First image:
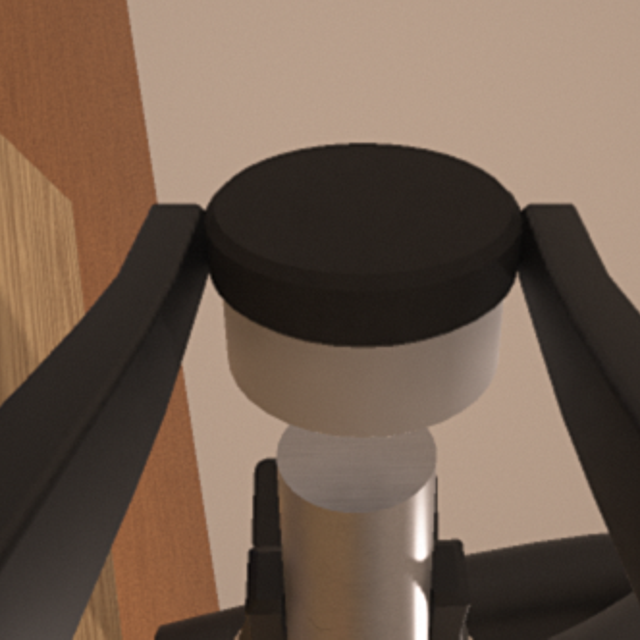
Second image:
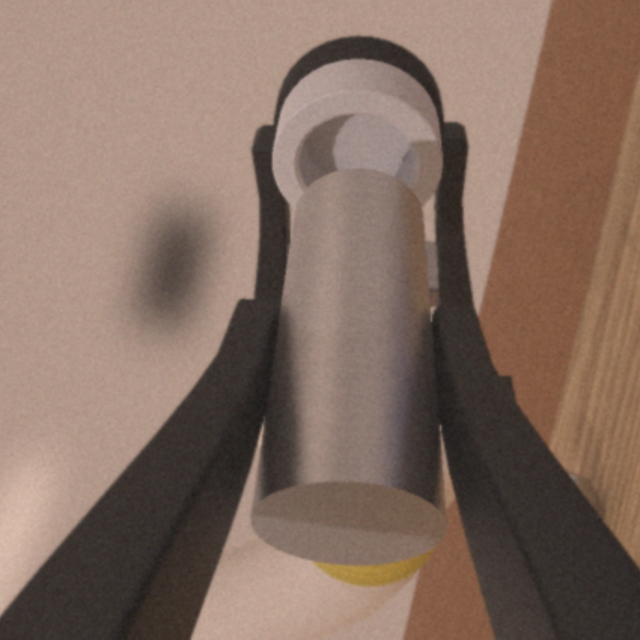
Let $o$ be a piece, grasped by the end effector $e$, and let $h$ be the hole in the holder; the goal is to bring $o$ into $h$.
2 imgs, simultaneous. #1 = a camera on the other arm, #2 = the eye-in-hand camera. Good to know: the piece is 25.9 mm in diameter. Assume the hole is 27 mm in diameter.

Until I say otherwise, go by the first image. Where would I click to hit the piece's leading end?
(356, 450)
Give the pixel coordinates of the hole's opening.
(363, 345)
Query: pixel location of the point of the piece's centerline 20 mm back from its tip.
(357, 539)
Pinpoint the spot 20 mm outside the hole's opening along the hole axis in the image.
(363, 450)
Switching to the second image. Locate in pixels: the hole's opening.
(356, 168)
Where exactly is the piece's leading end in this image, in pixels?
(358, 221)
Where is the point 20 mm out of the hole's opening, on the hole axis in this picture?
(354, 225)
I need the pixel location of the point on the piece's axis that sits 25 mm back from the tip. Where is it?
(355, 314)
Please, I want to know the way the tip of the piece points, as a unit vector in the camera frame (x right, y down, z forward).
[0.05, -0.72, 0.69]
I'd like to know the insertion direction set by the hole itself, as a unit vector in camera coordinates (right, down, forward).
[0.05, -0.72, 0.69]
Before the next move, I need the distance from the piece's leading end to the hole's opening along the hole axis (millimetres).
23.0
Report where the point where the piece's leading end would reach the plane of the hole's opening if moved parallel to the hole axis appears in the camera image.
(361, 156)
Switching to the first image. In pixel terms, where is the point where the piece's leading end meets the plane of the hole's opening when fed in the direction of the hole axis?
(356, 332)
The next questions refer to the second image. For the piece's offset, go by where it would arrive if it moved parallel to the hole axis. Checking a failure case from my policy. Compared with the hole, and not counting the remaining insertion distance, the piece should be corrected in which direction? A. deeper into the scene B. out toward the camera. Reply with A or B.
A
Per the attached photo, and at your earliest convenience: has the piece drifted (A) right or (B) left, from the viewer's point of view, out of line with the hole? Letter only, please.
A
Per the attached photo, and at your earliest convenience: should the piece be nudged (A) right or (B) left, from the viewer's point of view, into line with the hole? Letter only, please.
B
